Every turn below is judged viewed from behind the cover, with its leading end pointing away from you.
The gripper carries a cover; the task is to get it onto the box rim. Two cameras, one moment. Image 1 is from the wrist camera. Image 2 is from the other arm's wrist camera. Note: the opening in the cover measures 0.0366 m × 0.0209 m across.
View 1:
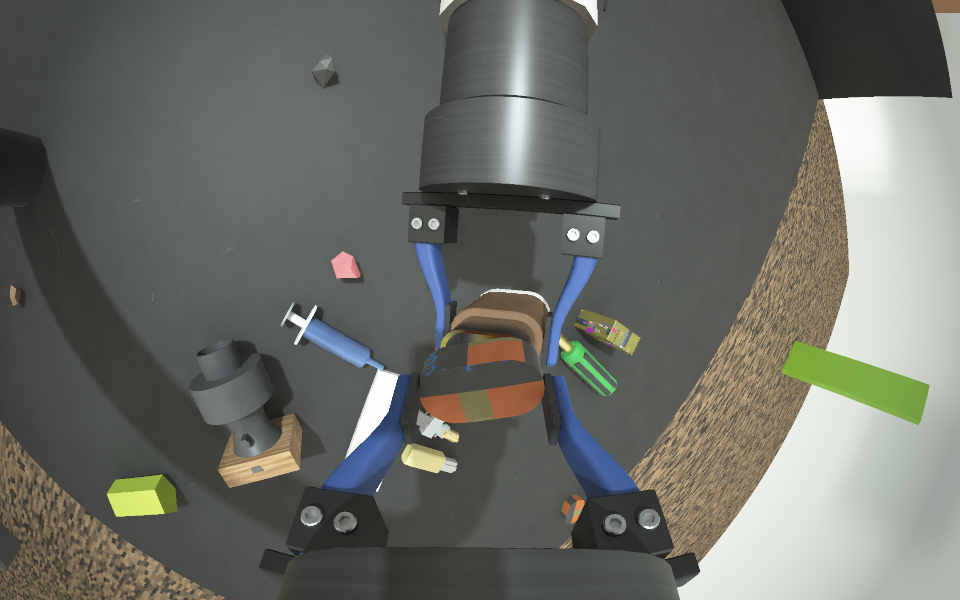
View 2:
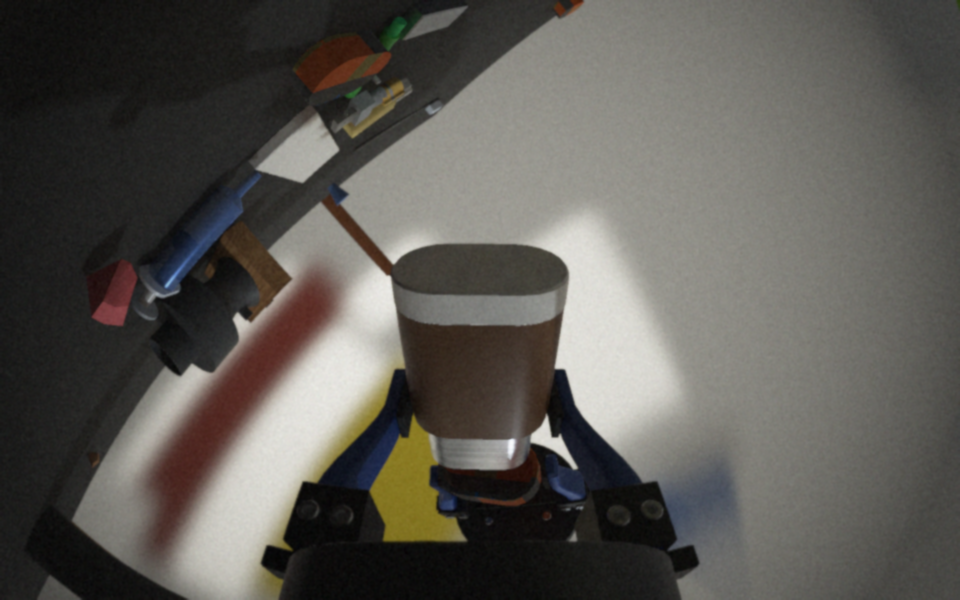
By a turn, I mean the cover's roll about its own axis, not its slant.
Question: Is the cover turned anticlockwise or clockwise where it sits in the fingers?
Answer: anticlockwise
